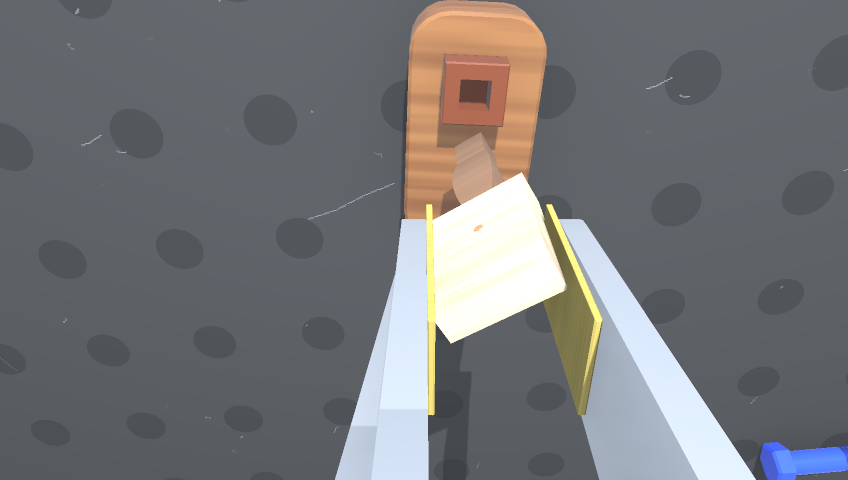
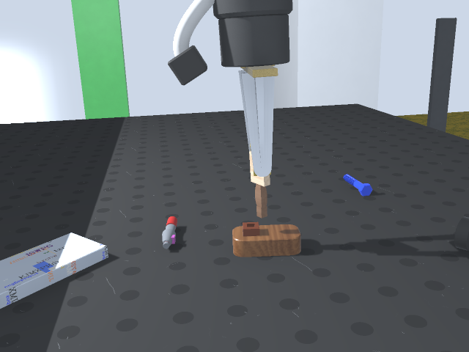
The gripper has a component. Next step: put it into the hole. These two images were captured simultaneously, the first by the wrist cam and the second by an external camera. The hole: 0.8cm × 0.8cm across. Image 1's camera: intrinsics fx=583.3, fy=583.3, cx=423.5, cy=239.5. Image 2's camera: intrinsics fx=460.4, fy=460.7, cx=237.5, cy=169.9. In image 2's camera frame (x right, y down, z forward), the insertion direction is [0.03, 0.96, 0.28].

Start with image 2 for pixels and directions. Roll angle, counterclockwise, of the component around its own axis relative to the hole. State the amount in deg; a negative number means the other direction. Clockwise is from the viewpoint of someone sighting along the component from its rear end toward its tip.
34
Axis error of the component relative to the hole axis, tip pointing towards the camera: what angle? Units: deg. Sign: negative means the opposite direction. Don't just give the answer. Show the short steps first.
If it were straight, the component would be seen about 68° from end-on
It's seen about 66° from end-on
Its rear end leans 68 - 66 = 2° towards the camera, so its tip points away from the camera
=> -2
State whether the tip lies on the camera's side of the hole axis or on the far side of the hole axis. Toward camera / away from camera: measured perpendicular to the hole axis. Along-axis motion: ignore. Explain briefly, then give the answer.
Image 2: tip at (262, 216), hole at (250, 225)
Image 1: tip at (475, 151), hole at (475, 95)
Let g be the gap along the axis, d the offset away from image 2's camera, and s the offset to the right in image 2
s ≈ 11.5 mm
In image 2 it looks 8.7 mm out along the axis: 0.92 g + 0.39 d - 0.01 s = 8.7
In image 1 it looks -3.3 mm across the axis (right is positive): 0.93 d - 0.37 s = -3.3
Solving: g = 9.1 mm, d = 1.0 mm
=> far side
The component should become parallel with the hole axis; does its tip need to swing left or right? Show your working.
Tip at (262, 216)
30 mm back along its center line: (260, 188)
If it were straight, that would be at (261, 187)
The difference has a component of 1.0 px left
At about 1.02 px/mm, that's 1.0 / 1.02 = 1.0 mm
Its rear end leans asin(1.0 / 30) = 2° that way, so its tip points right
=> left
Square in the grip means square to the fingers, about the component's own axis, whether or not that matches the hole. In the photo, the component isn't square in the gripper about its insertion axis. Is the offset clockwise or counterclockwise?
Counterclockwise
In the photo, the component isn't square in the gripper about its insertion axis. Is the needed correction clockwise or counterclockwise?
Clockwise
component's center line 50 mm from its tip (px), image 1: (489, 248)
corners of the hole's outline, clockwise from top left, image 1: (460, 79), (492, 80), (488, 111), (458, 109)
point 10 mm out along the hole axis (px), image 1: (478, 107)
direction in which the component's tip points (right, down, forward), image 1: [0.03, -0.48, 0.88]
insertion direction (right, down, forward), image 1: [0.00, -0.51, 0.86]
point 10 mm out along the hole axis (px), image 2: (250, 216)
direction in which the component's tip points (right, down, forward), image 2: [0.06, 0.95, 0.31]
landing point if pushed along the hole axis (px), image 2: (262, 224)
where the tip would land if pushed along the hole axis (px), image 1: (472, 137)
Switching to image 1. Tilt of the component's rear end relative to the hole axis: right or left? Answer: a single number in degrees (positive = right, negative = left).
-1
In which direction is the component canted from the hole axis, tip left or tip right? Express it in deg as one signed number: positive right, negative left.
1
